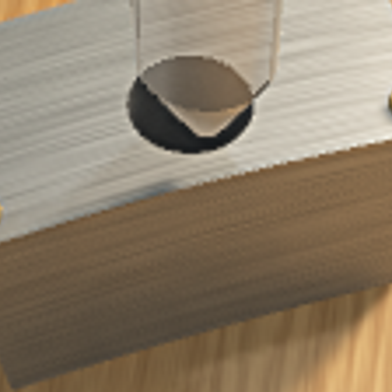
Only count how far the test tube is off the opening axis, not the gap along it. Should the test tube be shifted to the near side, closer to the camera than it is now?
No

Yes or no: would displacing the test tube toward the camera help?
No

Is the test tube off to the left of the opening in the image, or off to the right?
It's off to the right.

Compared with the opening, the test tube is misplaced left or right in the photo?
Right
